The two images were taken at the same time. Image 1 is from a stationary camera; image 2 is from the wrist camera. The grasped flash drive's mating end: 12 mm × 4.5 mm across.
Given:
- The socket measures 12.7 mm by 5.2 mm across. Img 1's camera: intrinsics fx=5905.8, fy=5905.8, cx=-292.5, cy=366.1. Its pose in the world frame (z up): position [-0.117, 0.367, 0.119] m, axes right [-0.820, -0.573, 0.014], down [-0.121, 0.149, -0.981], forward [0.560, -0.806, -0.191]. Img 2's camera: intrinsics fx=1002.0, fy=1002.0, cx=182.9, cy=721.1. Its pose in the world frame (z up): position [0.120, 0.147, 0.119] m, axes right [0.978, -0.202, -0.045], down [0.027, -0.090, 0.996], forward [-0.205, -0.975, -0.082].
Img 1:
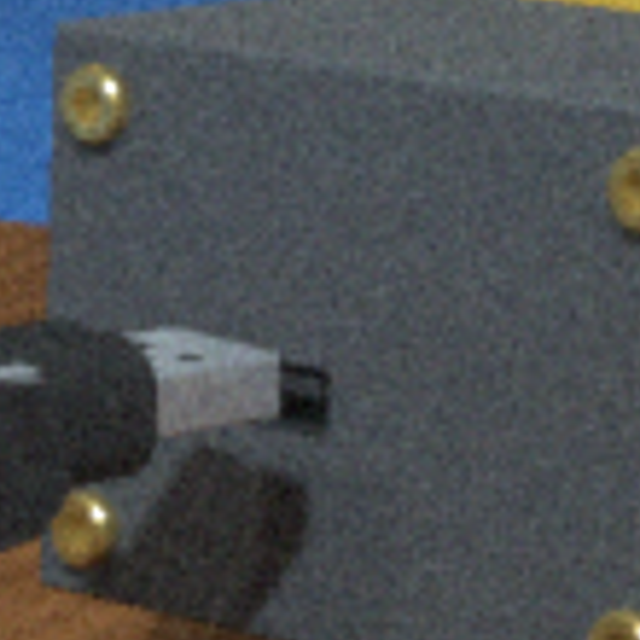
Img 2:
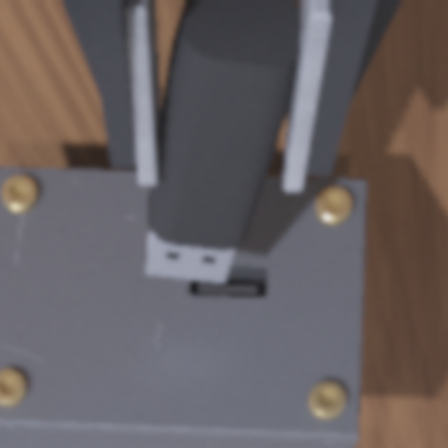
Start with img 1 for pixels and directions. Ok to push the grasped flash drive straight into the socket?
Not yet. Tilt the grasped flash drive's rear end 8° nearer to the camera, pivoting on its tip. Shift the grasped flash drive 2 mm toward the bottom of the picture and 7 mm further from the camera. Then guide it straight in.
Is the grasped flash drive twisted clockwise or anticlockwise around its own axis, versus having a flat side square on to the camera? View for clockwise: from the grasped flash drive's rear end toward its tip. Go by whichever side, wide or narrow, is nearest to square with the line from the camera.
Clockwise
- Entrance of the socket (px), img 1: (262, 393)
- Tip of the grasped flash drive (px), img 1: (226, 370)
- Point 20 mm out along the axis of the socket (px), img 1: (78, 428)
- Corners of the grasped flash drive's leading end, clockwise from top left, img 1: (172, 326), (283, 353), (282, 416), (172, 387)
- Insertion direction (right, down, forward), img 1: [0.72, -0.12, 0.68]
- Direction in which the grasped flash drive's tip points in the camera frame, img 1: [0.81, -0.14, 0.57]
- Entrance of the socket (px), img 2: (228, 281)
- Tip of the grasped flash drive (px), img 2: (186, 265)
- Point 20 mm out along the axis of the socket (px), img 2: (232, 208)
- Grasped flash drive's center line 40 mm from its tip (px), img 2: (234, 61)
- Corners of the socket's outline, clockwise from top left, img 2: (189, 264), (267, 267), (266, 298), (188, 295)
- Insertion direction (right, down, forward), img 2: [0.01, 0.08, 1.00]
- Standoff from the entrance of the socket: 12 mm
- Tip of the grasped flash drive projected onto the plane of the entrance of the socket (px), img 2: (186, 304)
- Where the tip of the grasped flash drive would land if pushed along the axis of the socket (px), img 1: (333, 350)
